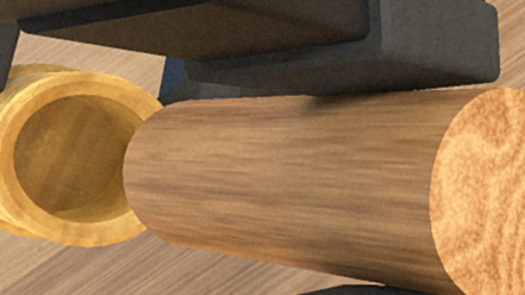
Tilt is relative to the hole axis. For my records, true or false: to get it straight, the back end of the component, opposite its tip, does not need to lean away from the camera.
True
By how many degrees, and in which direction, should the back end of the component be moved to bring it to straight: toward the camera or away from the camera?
4°, toward the camera
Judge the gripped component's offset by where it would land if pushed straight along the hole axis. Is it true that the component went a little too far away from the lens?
Yes
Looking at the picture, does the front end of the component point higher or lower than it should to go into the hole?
lower
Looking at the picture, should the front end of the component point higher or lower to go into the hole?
higher
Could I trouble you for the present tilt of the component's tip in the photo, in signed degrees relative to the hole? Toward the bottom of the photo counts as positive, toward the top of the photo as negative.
+3°
